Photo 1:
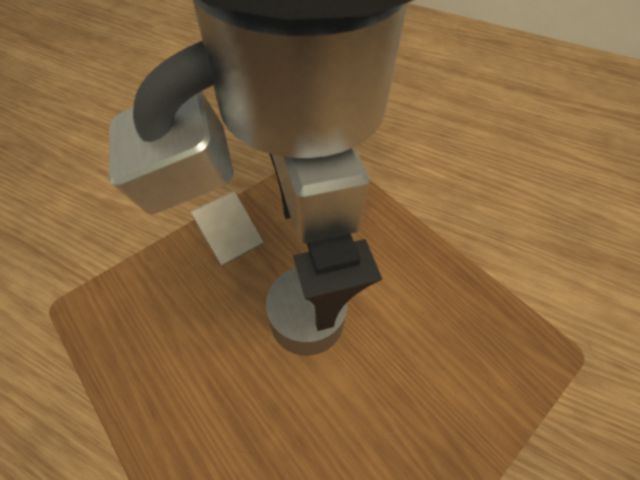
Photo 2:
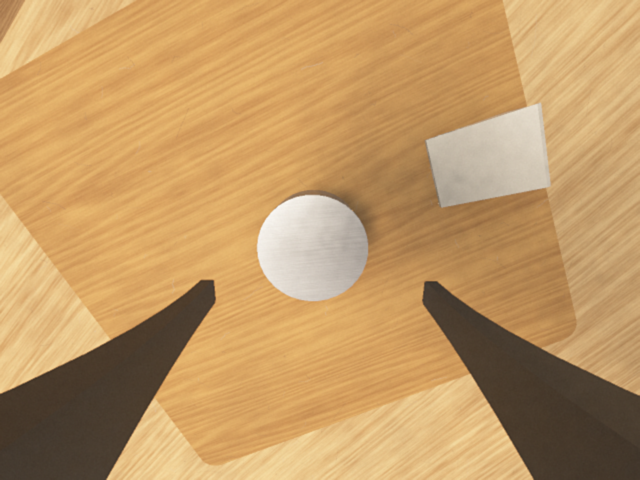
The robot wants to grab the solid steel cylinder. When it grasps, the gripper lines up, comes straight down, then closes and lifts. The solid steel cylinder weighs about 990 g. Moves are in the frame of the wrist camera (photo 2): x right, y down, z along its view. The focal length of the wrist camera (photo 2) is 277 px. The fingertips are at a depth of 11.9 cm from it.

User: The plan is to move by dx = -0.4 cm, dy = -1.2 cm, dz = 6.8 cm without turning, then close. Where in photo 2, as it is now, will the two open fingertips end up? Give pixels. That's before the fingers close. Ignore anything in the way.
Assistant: (247, 254) and (379, 255)

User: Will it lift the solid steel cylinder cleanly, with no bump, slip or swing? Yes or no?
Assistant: Yes

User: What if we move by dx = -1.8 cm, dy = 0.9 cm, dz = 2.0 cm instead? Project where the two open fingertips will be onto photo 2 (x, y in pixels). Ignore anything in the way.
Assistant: (193, 300) and (371, 301)

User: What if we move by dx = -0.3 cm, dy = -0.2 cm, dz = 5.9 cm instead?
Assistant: (245, 270) and (384, 271)

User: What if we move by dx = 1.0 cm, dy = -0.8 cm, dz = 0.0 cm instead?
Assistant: (238, 270) and (445, 271)

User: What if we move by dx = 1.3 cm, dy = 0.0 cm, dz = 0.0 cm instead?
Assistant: (245, 290) and (452, 291)
